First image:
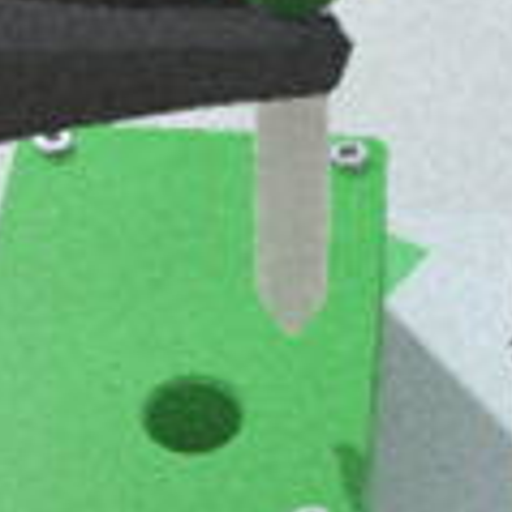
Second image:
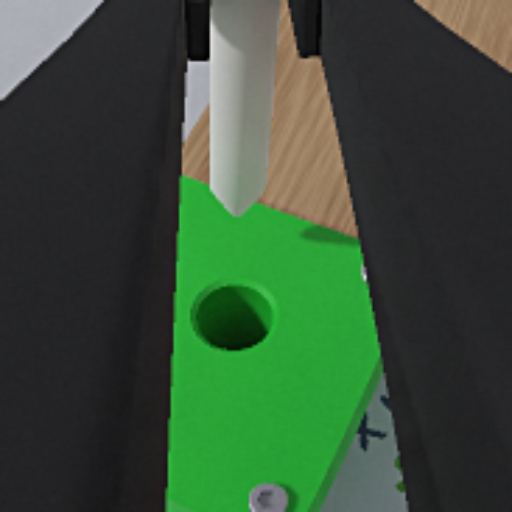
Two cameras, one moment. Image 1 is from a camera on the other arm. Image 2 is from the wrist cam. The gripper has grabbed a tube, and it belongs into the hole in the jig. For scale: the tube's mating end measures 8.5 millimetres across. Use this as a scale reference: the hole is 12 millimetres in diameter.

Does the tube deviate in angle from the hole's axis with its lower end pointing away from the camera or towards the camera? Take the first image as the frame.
Away

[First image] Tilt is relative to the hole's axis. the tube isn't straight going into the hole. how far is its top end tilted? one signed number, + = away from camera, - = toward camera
-2°

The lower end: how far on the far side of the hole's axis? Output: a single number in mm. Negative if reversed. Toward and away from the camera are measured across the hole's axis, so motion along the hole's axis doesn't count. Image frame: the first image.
3.8
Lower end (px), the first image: (291, 330)
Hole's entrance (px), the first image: (194, 413)
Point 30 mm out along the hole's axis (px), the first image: (184, 235)
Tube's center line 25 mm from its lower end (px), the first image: (292, 181)
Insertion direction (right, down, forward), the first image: [0.04, 0.80, 0.60]
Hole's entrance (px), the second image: (234, 314)
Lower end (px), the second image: (236, 211)
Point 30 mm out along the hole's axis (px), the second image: (231, 205)
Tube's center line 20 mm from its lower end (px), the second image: (240, 128)
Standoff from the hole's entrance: 10.3 mm
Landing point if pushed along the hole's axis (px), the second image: (237, 246)
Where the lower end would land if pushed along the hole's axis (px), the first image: (292, 388)

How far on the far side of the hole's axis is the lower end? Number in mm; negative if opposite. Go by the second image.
13.0
